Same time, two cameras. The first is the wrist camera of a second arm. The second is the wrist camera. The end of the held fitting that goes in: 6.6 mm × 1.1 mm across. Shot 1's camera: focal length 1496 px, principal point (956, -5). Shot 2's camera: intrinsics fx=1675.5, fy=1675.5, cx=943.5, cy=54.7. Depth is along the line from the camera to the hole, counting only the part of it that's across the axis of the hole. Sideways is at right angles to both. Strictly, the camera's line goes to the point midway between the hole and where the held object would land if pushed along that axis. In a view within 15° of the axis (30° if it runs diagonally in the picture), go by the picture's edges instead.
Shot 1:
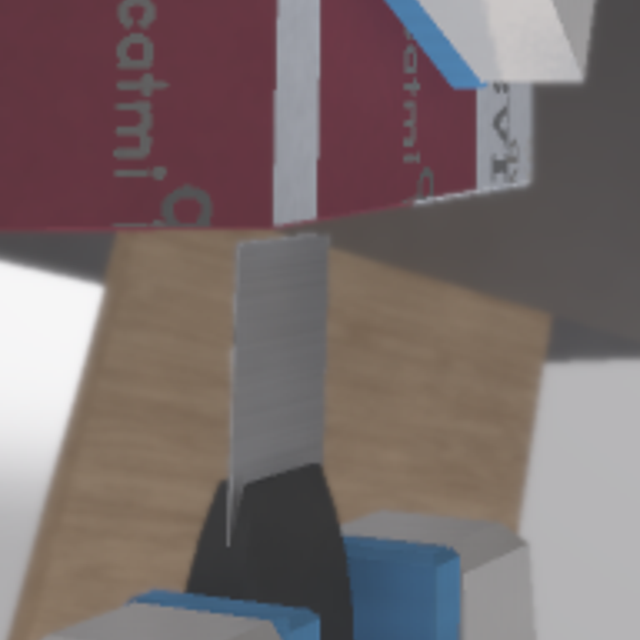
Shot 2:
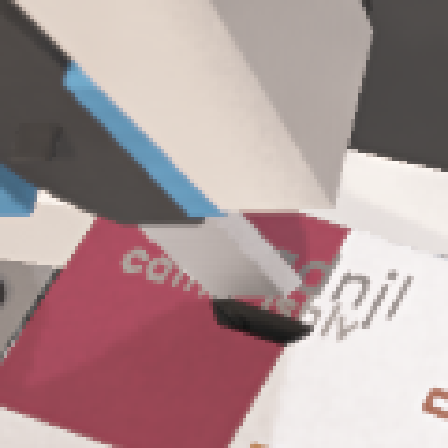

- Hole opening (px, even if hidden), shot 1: (258, 208)
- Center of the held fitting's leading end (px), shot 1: (278, 239)
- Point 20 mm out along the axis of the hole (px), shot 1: (249, 582)
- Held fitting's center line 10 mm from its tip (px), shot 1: (272, 426)
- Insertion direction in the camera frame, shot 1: [-0.01, -1.00, 0.07]
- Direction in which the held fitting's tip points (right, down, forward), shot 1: [0.00, -1.00, 0.07]
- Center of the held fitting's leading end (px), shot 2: (251, 290)
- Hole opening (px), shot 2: (258, 322)
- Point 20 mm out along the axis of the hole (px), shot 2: (118, 182)
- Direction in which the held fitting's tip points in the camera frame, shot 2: [0.03, 0.51, 0.86]
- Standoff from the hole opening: 1.6 mm
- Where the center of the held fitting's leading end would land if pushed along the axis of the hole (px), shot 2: (261, 299)
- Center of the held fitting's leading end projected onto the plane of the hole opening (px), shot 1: (278, 209)
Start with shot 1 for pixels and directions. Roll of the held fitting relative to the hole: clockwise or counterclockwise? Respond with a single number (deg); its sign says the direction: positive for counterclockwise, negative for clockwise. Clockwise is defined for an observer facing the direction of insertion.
18
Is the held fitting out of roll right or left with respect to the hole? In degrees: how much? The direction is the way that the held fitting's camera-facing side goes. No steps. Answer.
18° left
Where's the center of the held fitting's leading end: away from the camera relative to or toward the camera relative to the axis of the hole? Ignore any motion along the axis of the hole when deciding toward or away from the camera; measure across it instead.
Toward
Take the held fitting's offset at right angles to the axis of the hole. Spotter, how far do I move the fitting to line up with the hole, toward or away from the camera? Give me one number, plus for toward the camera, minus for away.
-1.2 mm
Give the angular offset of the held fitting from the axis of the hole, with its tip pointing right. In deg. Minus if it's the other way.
0
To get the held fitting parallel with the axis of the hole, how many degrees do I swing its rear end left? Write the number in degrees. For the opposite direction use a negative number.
0
